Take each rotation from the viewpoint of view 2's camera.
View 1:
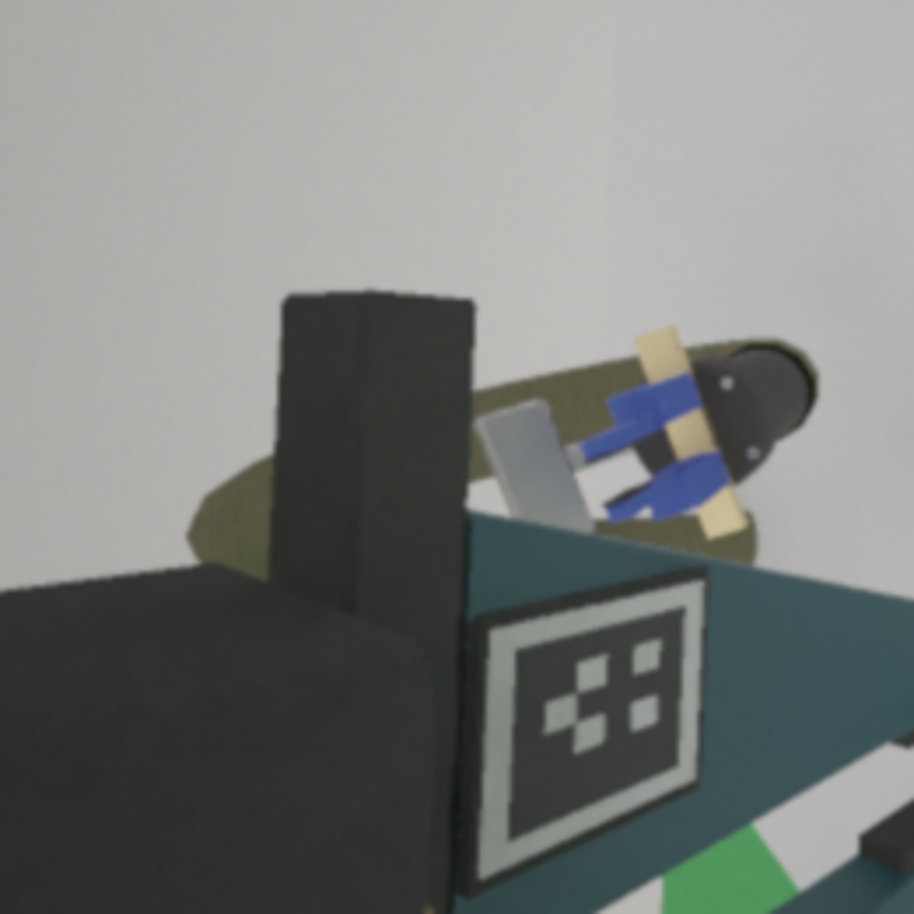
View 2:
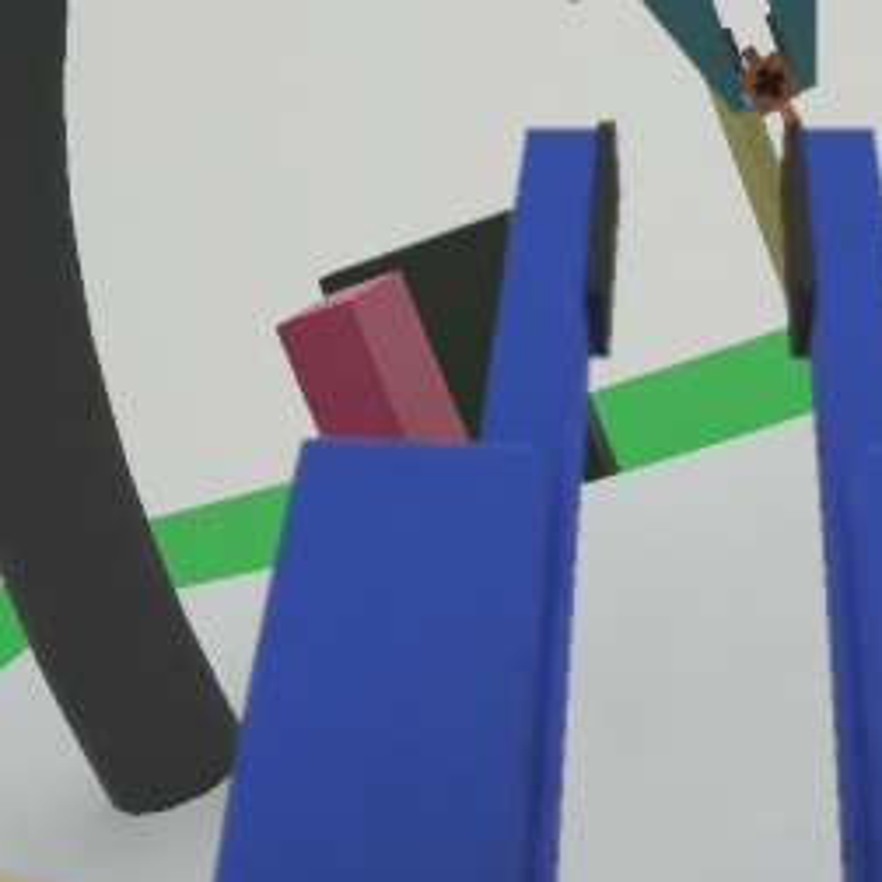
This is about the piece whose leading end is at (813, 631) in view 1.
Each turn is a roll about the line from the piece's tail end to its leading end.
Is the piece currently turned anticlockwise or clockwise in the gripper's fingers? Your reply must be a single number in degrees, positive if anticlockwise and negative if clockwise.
+13
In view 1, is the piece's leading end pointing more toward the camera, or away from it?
away
